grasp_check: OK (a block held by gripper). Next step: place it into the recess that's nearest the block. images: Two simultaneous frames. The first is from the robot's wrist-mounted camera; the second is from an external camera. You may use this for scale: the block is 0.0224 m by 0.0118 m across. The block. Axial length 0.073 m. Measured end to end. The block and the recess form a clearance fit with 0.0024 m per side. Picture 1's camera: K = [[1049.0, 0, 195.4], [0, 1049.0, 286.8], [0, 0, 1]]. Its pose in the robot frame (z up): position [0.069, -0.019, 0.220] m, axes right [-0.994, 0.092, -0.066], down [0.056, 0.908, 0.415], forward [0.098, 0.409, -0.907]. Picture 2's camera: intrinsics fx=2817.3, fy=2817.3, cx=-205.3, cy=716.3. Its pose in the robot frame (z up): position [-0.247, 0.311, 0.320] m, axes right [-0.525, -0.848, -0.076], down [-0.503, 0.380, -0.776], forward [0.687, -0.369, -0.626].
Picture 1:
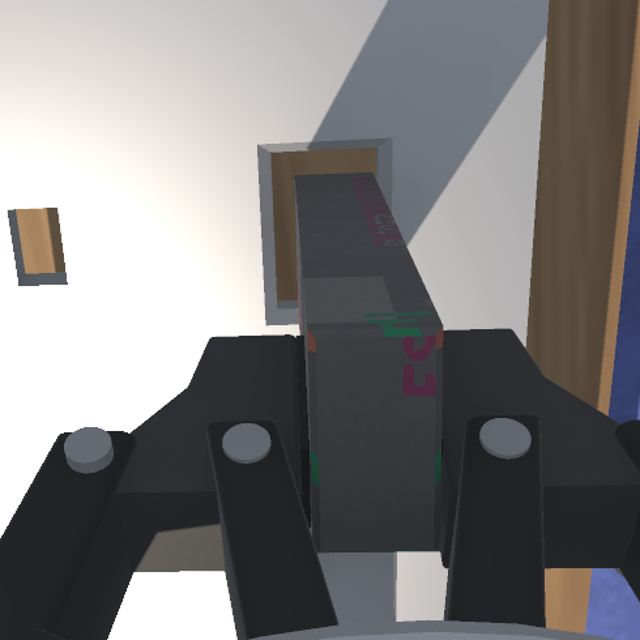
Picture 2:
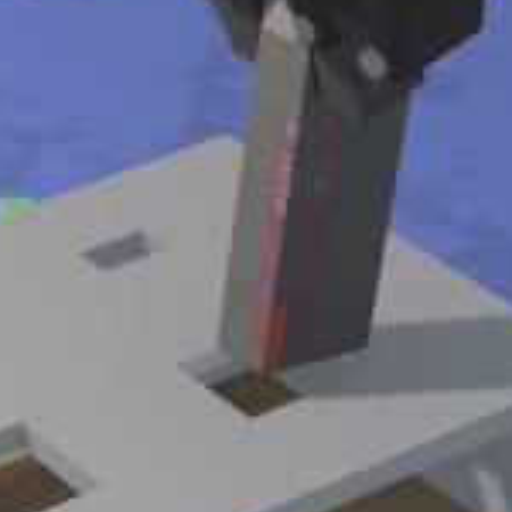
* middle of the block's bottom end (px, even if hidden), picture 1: [334, 243]
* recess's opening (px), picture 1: [326, 235]
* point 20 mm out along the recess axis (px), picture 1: [332, 288]
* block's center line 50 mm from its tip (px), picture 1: [357, 357]
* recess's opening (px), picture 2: [287, 361]
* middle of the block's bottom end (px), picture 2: [291, 349]
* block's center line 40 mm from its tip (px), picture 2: [326, 124]
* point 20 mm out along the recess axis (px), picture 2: [291, 256]
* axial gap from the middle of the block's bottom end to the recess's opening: 3 mm
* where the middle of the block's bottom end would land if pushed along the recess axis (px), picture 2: [290, 364]
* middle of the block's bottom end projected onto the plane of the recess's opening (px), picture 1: [333, 236]
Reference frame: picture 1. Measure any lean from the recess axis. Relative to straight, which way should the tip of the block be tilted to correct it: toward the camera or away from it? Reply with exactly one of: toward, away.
toward
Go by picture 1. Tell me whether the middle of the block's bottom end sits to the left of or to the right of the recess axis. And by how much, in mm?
right, 1 mm
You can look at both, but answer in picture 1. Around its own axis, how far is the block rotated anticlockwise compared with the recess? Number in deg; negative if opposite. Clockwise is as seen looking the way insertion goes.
0
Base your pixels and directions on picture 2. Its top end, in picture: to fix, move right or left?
left
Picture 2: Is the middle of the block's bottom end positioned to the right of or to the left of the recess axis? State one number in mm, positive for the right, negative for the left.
1
